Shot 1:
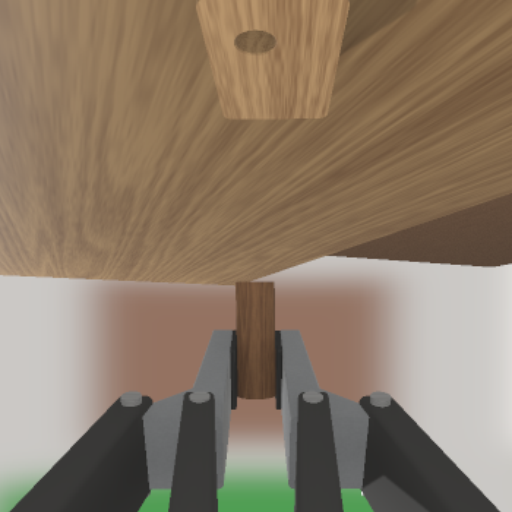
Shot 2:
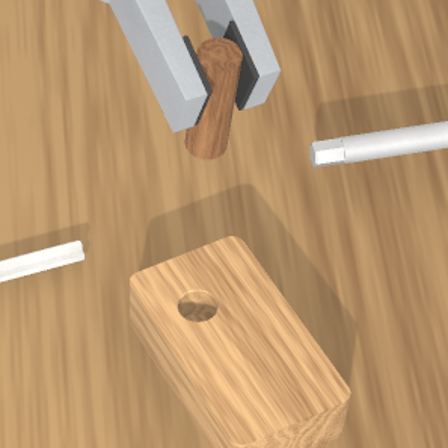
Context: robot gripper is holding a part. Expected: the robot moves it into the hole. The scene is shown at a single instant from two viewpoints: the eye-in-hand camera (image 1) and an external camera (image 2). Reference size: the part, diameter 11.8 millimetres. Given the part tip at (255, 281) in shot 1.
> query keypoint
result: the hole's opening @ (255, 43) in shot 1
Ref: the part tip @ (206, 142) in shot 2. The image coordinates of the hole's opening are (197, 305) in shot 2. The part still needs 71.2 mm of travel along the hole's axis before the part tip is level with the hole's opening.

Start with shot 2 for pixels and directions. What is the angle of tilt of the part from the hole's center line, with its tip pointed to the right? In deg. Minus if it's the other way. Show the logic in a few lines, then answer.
Tip at (206, 142)
30 mm back along its center line: (217, 68)
If it were straight, that would be at (210, 60)
The difference has a component of 7.7 px to the right
At about 3.84 px/mm, that's 7.7 / 3.84 = 2.0 mm
Its back end leans asin(2.0 / 30) = 4° that way, so its tip points to the left
=> -4

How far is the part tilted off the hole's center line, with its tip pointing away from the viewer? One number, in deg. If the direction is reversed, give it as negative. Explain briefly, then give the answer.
If it were straight, the part would be seen about 45° from end-on
It's seen about 40° from end-on
Its back end leans 45 - 40 = 5° toward the viewer, so its tip points away from the viewer
=> 5
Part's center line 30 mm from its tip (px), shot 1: (256, 379)
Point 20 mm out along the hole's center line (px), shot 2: (199, 264)
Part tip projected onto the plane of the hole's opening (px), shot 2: (197, 305)
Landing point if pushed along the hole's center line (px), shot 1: (255, 43)
